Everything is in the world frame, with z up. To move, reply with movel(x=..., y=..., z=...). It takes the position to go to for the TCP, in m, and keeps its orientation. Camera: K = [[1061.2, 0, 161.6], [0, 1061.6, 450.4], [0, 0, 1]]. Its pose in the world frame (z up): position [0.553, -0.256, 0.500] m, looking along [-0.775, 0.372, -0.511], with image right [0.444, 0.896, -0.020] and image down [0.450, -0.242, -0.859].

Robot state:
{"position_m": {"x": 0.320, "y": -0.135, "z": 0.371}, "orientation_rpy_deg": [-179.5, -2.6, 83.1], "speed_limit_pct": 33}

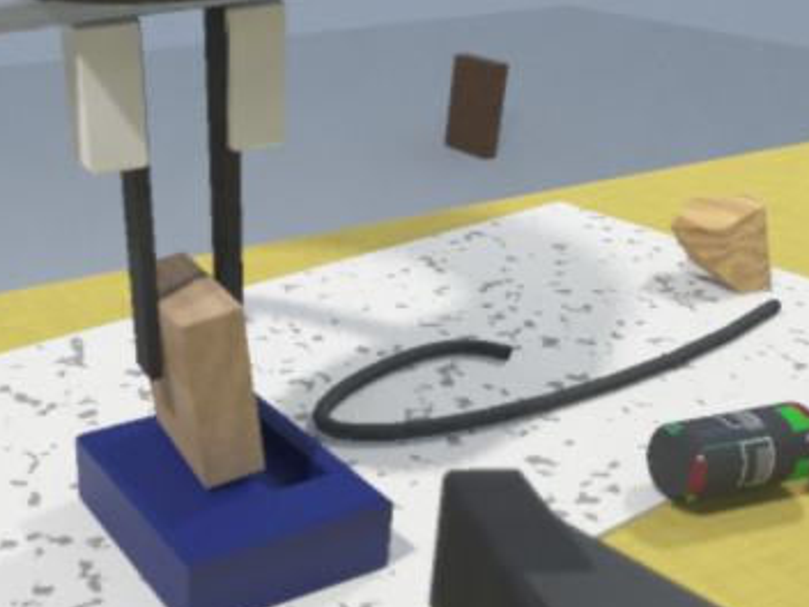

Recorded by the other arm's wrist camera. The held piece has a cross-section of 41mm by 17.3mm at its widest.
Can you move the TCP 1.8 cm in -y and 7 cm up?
movel(x=0.320, y=-0.153, z=0.441)
